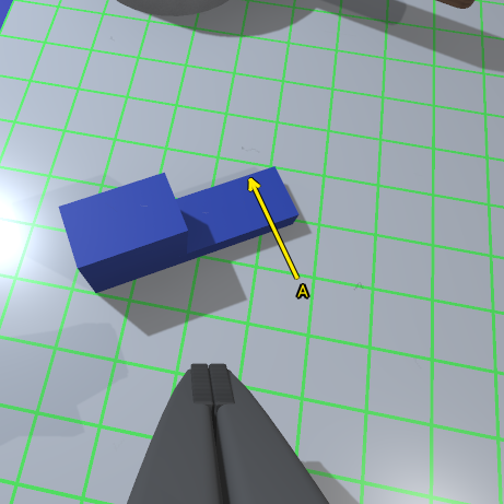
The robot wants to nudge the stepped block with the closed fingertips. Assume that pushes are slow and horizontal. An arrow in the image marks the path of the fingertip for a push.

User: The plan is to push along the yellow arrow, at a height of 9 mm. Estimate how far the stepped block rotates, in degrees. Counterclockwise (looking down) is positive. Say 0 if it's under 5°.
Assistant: 25
